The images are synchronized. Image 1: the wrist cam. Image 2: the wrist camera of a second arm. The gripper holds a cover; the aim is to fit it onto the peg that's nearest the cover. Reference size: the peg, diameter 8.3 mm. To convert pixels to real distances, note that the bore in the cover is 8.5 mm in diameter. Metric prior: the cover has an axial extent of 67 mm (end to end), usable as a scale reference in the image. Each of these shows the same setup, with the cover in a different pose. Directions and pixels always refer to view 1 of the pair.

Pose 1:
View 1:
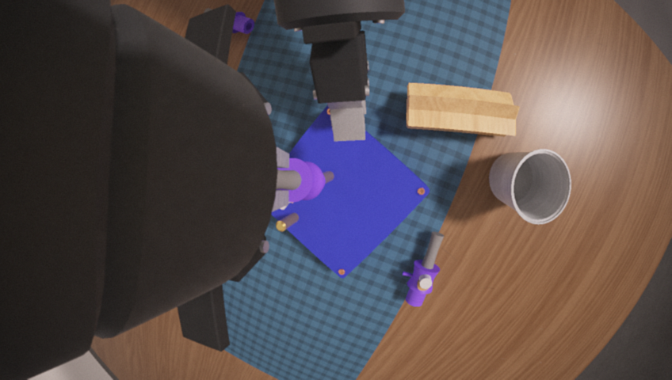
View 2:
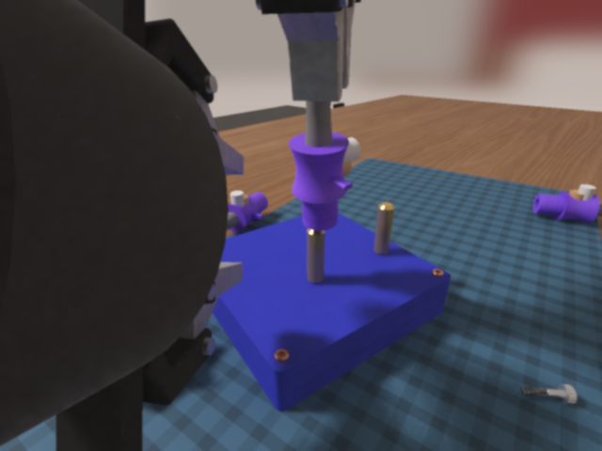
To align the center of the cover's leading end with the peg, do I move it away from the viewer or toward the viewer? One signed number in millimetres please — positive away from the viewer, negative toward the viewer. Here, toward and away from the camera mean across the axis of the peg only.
-2

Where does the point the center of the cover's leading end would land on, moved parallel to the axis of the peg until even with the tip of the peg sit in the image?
(315, 180)

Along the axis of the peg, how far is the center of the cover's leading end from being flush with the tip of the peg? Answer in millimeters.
4 mm

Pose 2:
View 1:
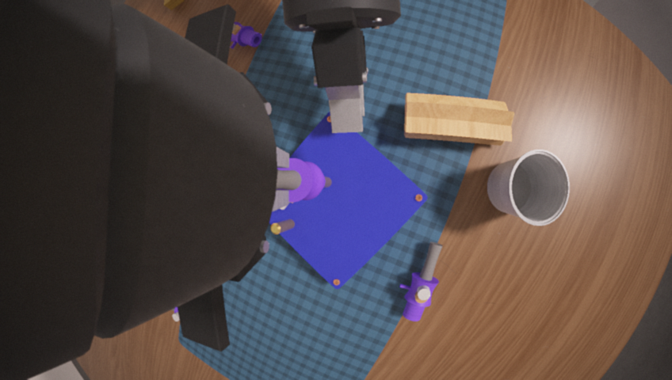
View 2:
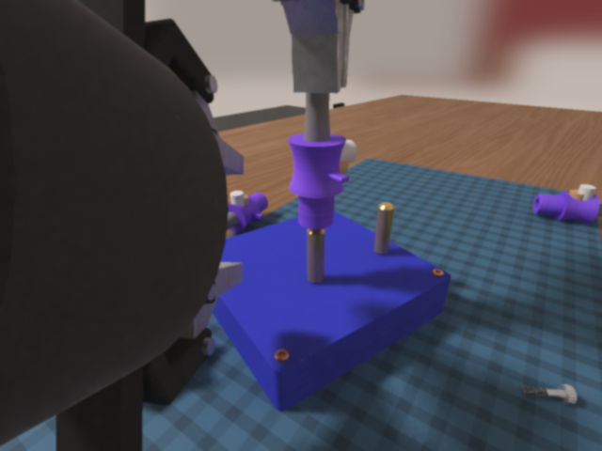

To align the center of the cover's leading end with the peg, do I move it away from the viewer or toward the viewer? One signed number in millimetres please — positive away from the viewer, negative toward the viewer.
0

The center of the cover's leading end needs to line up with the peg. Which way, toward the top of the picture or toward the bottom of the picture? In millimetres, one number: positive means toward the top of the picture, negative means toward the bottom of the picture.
0

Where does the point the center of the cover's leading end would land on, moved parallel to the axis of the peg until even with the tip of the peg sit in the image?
(315, 181)

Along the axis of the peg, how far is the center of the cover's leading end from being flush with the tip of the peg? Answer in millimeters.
3 mm

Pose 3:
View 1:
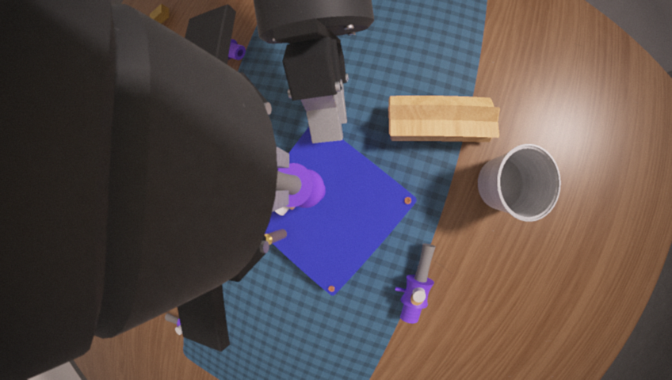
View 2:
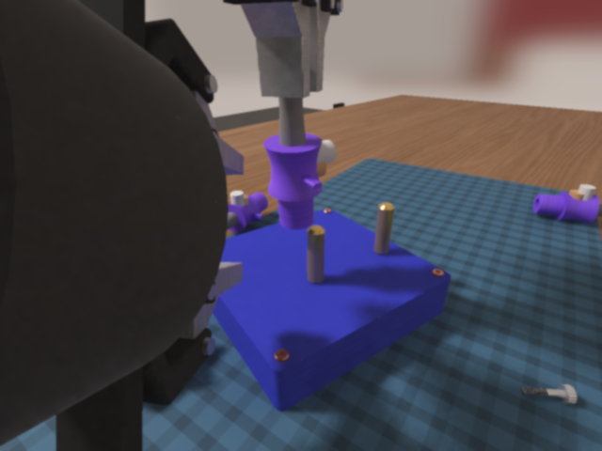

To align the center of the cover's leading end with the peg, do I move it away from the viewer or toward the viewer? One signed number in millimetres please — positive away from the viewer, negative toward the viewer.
+9

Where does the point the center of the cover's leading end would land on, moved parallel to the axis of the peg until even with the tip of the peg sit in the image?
(315, 190)

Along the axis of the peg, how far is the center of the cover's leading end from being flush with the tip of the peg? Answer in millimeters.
3 mm

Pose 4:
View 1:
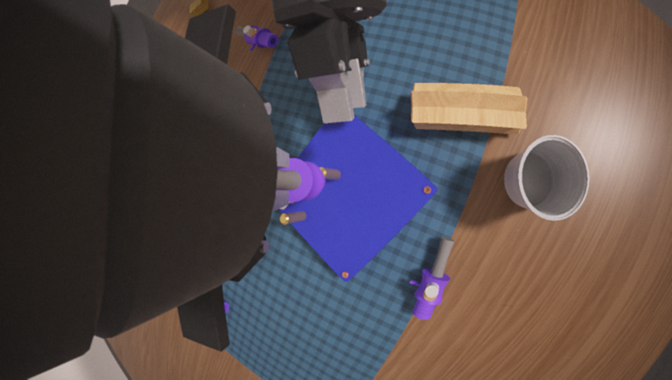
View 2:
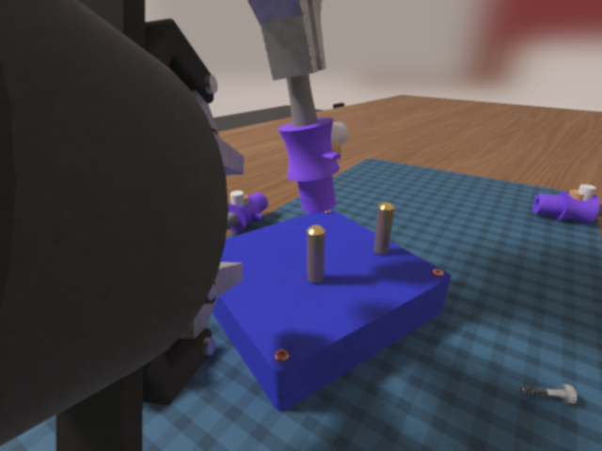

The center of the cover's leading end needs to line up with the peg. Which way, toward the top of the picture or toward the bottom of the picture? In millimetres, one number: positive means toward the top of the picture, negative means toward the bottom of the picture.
+6

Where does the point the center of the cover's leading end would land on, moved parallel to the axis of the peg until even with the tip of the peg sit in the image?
(319, 181)

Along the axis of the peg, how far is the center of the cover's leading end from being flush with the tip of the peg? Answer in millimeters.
8 mm

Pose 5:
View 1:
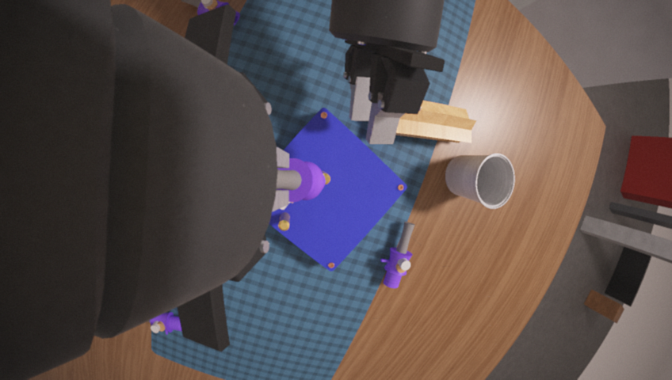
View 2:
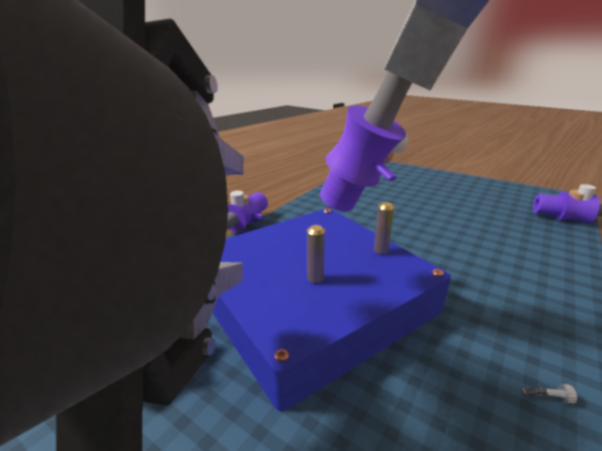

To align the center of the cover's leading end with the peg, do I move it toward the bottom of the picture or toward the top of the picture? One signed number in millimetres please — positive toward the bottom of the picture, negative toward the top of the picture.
0

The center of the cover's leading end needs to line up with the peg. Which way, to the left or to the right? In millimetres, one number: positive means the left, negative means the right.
-9

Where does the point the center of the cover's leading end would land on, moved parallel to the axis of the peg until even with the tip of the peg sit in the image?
(312, 179)

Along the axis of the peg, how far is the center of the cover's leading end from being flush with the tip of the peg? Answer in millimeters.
15 mm

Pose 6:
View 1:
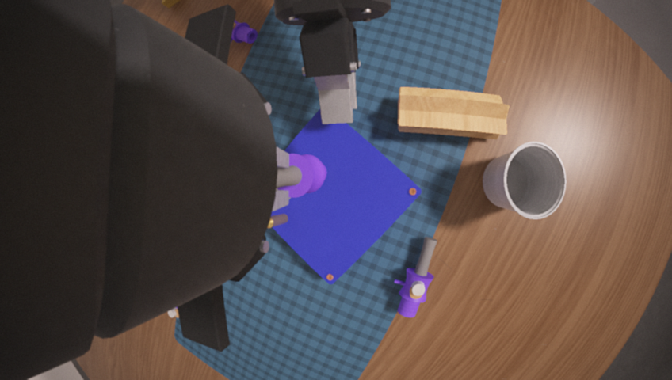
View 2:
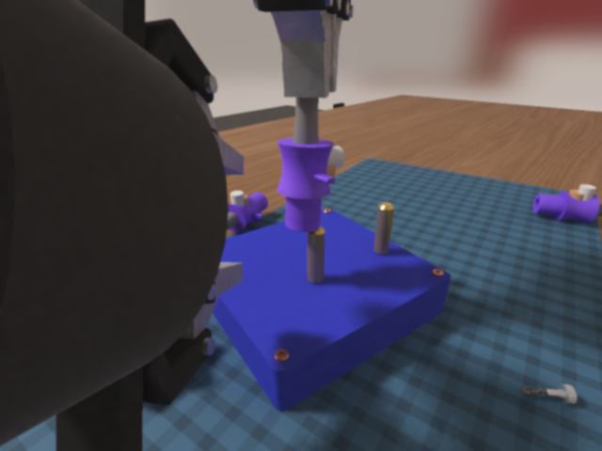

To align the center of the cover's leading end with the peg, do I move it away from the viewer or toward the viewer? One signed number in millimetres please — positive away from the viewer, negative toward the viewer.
+6

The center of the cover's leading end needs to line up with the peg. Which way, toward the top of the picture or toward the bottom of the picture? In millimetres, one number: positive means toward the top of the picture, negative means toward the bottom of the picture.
-2

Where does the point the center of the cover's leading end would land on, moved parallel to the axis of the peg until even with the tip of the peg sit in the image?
(315, 172)

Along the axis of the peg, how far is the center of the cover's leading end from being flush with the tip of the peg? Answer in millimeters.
1 mm
